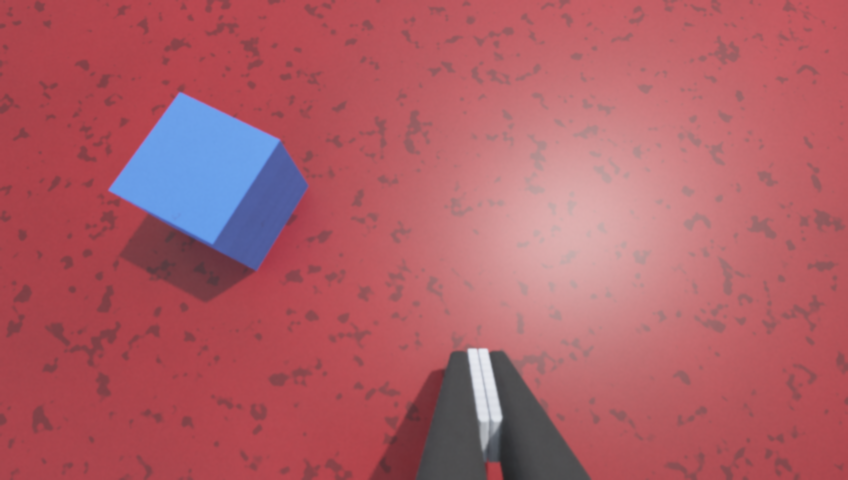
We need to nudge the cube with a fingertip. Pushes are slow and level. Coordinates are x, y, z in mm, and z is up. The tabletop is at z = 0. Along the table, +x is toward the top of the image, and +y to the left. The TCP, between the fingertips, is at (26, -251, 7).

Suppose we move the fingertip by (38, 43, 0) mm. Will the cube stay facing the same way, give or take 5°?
No.
